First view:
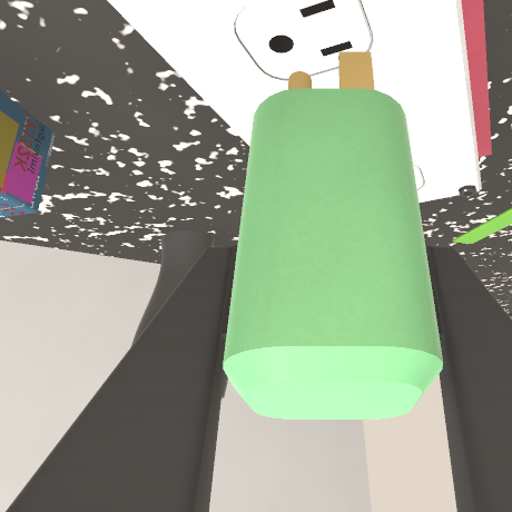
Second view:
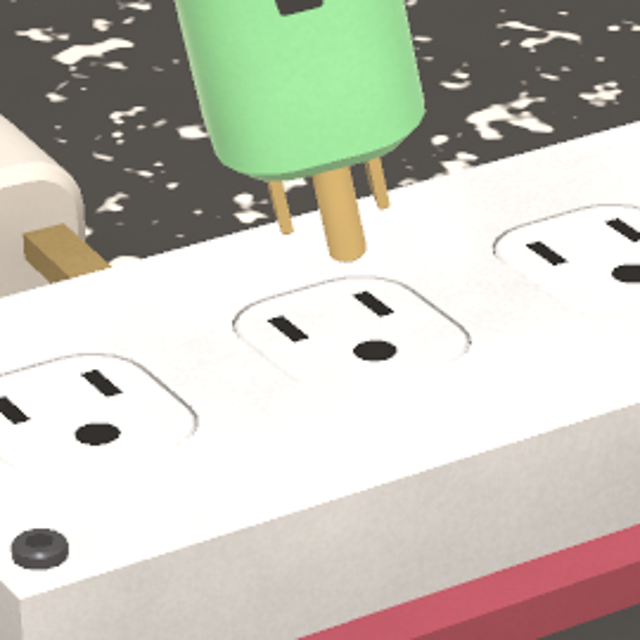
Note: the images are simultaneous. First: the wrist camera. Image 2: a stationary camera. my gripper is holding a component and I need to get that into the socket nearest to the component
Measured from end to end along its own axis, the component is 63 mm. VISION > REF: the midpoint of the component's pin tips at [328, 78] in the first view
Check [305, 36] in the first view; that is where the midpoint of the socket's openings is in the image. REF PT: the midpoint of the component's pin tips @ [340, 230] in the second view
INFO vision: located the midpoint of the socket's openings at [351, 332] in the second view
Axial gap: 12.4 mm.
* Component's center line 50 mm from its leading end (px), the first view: [331, 306]
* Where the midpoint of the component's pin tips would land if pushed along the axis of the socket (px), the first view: [324, 34]
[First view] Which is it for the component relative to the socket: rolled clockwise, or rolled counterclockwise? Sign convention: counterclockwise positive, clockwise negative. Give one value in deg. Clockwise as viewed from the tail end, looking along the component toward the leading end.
-20.0
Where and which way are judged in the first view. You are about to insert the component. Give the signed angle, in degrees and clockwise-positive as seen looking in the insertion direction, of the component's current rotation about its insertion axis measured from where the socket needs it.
+20.0°
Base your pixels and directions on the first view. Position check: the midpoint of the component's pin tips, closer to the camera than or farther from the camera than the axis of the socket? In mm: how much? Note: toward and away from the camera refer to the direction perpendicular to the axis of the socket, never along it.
Closer, 0.2 mm
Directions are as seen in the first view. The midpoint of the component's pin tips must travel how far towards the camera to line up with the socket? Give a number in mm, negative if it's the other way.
-0.2
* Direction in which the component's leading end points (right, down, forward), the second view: [0.14, 0.77, 0.62]
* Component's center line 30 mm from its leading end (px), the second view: [294, 25]
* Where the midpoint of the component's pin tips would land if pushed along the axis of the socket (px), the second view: [342, 317]
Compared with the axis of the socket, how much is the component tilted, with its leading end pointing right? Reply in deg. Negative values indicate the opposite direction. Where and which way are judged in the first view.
+3.2
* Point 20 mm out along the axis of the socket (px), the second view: [347, 190]
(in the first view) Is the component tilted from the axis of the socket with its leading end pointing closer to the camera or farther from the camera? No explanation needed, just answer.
Farther
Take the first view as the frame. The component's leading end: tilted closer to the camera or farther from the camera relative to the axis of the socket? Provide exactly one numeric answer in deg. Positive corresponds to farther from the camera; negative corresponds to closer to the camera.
+10.4
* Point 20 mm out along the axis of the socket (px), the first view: [310, 110]
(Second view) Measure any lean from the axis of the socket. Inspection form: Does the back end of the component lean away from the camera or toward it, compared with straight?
The back end leans 5.6° toward the camera.
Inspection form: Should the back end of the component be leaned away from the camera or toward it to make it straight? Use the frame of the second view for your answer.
The back end should be leaned 5.6° away from the camera.
